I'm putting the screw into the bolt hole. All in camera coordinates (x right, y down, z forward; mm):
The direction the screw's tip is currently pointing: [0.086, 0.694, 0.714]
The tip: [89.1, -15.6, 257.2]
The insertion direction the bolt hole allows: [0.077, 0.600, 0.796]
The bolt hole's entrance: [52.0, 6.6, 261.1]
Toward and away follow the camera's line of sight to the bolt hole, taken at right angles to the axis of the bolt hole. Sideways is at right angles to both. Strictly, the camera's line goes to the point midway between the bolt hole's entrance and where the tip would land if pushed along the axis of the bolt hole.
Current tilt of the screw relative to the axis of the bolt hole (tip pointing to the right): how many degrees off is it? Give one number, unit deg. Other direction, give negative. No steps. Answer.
+2.8
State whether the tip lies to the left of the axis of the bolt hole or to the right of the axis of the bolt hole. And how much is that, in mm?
31 mm right
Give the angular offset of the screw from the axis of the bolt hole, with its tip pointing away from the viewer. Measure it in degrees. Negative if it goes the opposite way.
-6.6
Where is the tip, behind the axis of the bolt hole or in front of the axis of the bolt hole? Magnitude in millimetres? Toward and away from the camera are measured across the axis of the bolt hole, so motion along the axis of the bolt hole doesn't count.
27 mm behind
